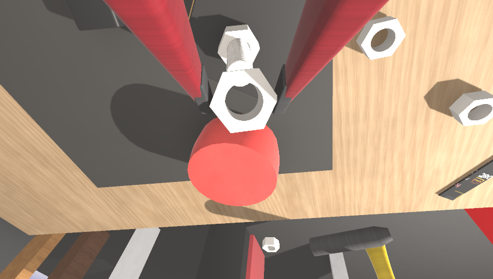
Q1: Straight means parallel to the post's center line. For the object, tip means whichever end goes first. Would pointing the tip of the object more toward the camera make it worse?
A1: No

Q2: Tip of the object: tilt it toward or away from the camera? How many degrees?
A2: Toward, 23°

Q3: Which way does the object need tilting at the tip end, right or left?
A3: Right

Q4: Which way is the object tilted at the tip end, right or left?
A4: Left

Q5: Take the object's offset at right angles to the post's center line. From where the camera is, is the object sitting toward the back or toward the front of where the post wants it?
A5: back

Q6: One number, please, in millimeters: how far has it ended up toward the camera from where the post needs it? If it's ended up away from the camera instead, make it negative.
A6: -1 mm
